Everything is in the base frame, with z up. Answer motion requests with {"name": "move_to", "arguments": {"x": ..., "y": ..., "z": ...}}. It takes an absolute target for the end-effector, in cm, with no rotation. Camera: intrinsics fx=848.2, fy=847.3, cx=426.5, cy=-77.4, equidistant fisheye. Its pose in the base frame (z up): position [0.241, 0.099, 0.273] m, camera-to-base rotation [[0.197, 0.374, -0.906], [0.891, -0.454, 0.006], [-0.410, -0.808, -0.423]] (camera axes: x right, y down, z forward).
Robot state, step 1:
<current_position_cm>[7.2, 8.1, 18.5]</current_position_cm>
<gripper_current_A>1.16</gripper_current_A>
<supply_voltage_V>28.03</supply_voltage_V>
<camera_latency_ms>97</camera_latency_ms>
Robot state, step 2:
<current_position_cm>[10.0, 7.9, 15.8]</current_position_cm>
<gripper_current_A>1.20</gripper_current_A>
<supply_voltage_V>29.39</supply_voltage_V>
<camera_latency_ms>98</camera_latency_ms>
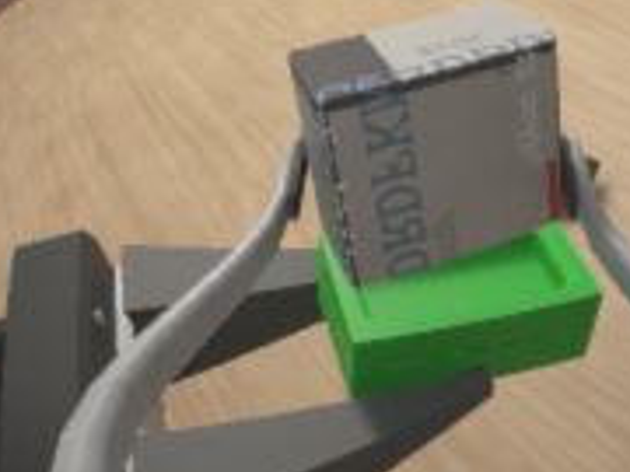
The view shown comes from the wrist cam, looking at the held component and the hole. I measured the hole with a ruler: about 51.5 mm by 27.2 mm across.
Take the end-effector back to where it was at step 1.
{"name": "move_to", "arguments": {"x": 7.2, "y": 8.1, "z": 18.5}}
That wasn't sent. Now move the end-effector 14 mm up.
{"name": "move_to", "arguments": {"x": 10.0, "y": 7.9, "z": 17.2}}
